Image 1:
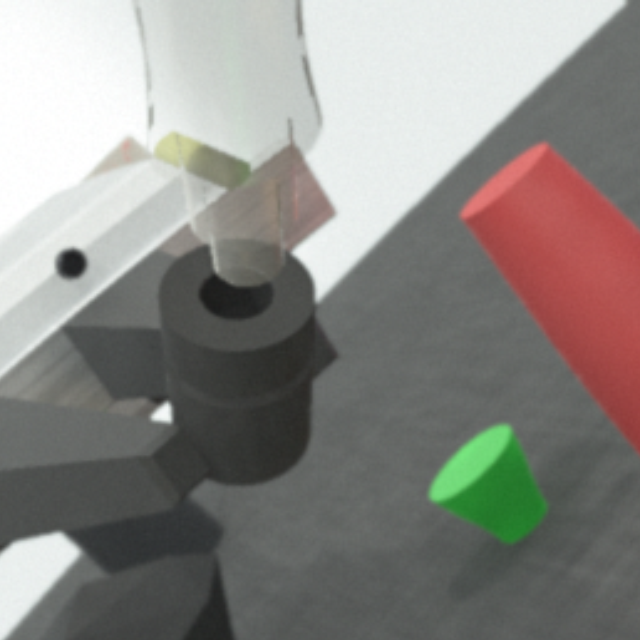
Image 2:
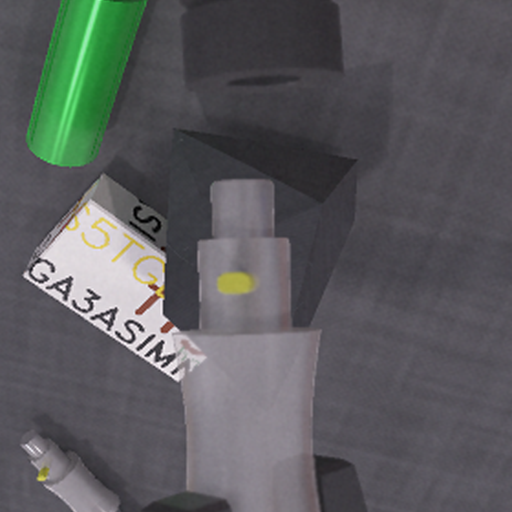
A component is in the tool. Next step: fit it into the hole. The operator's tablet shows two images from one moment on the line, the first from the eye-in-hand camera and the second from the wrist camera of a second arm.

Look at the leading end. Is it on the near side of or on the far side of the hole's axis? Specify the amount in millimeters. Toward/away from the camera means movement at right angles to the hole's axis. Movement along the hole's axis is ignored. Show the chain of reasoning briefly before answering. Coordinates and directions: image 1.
Image 1: leading end at (249, 262), hole at (237, 292)
Image 2: leading end at (242, 182), hole at (264, 82)
Let g be the gap along the axis, d the offset away from image 1's camera, and s the offset to the right in image 1
s ≈ 1.2 mm
In image 1 it looks 2.7 mm out along the axis: 0.69 g + 0.72 d = 2.7
In image 2 it looks 10.1 mm out along the axis: 0.99 g - 0.11 d + 0.11 s = 10.1
Solving: g = 9.5 mm, d = -5.3 mm
Answer: Near side, 5.3 mm
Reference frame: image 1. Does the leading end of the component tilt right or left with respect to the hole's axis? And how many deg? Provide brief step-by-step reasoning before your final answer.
Leading end at (249, 262)
20 mm back along its center line: (228, 86)
If it were straight, that would be at (246, 86)
The difference has a component of 17.4 px left
At about 12.9 px/mm, that's 17.4 / 12.9 = 1.3 mm
Its back end leans asin(1.3 / 20) = 4° that way, so its leading end points right
Answer: Right, 4°
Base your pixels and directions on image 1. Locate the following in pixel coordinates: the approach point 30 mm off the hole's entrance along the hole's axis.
(229, 42)
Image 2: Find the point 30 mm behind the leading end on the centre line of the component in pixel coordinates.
(250, 471)
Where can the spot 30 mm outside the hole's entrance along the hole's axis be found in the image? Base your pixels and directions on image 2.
(285, 384)
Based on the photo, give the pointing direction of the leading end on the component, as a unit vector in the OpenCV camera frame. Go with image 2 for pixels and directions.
[-0.02, -0.98, -0.19]
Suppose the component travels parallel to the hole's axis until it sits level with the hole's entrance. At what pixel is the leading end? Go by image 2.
(235, 91)
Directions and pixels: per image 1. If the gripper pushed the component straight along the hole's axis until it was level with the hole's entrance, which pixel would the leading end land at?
(250, 332)
